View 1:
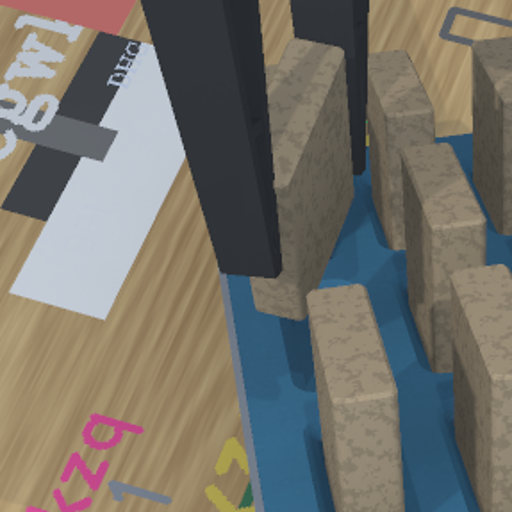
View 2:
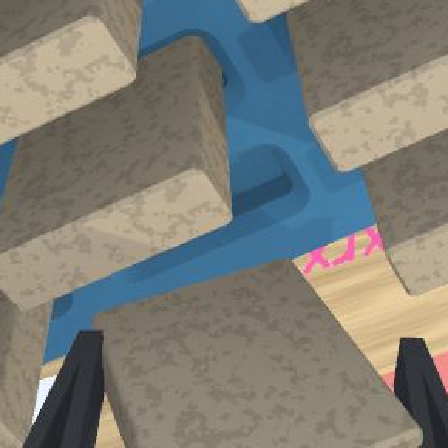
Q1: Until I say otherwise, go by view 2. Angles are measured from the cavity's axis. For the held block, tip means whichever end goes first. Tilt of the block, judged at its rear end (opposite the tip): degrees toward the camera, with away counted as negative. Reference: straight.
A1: 8°
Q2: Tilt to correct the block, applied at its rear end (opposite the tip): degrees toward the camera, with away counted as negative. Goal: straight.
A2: -8°
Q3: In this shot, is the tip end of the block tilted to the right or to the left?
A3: It's tilted to the left.
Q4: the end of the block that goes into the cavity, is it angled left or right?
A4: left
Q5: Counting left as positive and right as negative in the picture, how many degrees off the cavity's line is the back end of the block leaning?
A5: -20°
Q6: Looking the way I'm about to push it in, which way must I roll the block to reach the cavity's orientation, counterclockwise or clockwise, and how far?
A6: Counterclockwise, 27°.
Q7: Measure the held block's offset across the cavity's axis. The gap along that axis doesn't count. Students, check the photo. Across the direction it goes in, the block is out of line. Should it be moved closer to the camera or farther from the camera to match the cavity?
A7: Closer
